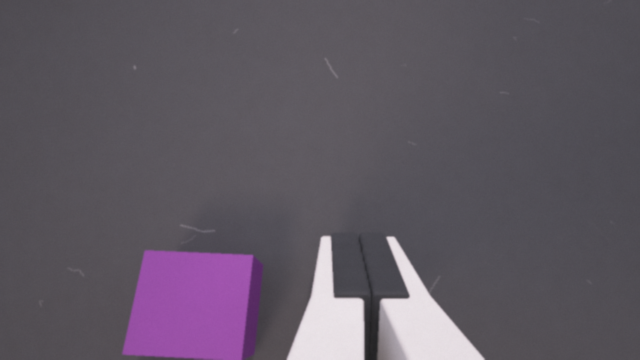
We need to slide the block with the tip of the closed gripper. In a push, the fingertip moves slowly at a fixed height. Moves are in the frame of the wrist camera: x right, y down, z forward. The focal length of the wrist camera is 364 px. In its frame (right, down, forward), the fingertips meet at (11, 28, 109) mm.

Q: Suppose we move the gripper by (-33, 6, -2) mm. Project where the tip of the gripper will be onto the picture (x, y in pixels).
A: (245, 294)

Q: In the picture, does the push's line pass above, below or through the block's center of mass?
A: Through it

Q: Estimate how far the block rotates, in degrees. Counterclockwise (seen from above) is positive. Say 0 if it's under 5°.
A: 0
